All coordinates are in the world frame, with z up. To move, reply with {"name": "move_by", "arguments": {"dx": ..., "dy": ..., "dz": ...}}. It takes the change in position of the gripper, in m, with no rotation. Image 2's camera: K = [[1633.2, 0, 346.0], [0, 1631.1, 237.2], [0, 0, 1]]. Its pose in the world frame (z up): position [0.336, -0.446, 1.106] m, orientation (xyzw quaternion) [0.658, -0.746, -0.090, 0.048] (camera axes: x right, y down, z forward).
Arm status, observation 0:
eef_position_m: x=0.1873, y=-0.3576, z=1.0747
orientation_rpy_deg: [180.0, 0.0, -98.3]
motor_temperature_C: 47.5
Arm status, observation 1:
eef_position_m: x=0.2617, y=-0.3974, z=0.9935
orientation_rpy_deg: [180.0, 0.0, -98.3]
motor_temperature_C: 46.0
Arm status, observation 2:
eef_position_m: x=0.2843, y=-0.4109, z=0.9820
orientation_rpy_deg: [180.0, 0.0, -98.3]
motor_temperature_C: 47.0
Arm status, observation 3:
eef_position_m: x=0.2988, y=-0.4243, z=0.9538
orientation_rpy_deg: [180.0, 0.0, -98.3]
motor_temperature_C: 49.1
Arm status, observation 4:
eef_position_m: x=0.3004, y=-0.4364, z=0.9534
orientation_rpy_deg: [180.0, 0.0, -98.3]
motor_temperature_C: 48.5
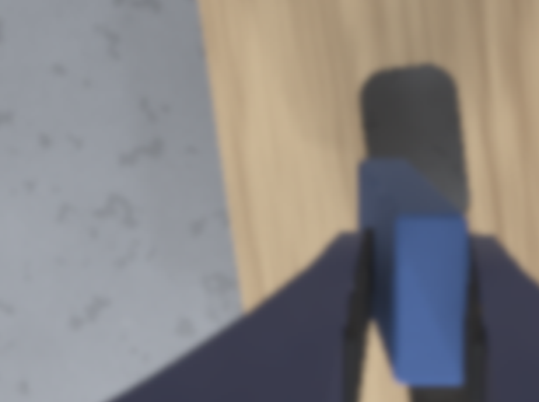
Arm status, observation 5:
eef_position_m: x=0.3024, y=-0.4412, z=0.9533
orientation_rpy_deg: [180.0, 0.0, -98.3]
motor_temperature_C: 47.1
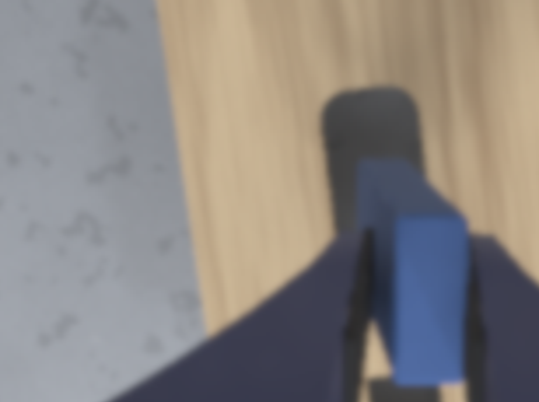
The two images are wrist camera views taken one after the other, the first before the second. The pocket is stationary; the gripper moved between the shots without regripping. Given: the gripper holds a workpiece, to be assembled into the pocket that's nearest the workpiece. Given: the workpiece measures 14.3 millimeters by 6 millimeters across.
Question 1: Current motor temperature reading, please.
47.1 C
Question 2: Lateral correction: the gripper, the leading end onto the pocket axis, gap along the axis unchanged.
{"name": "move_by", "arguments": {"dx": 0.0044, "dy": 0.0004, "dz": 0.0000}}
